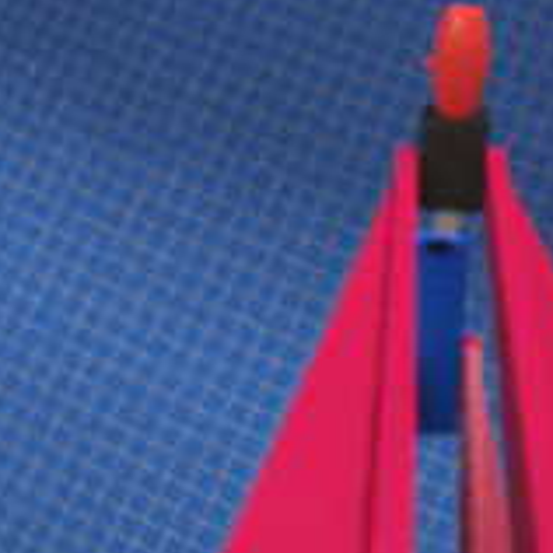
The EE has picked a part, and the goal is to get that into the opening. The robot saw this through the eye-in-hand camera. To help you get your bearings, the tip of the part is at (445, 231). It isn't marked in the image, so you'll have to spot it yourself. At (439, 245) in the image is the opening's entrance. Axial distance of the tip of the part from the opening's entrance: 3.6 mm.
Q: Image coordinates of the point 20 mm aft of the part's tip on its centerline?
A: (457, 103)
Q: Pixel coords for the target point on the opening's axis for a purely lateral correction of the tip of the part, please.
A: (440, 223)
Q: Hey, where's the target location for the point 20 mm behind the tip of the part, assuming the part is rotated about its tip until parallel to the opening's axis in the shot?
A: (450, 104)
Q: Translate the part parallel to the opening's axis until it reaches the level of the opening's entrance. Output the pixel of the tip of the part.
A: (444, 253)
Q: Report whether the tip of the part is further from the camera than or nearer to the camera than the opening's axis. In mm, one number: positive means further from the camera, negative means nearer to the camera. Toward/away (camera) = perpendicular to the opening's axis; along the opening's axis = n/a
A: -2.4
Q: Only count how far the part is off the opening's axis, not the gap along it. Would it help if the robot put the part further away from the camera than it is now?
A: Yes
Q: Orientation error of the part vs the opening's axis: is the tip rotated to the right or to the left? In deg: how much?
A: 2.7 deg left
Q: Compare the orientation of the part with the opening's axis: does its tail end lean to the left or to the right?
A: right
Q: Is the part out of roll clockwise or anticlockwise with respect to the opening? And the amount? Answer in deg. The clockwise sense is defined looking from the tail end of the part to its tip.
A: Hard to tell from this view: probably between 50.0 deg clockwise and 10.0 deg anticlockwise. A closer look or another angle would help.
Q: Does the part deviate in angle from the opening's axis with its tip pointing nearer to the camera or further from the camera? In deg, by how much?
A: 1.6 deg nearer
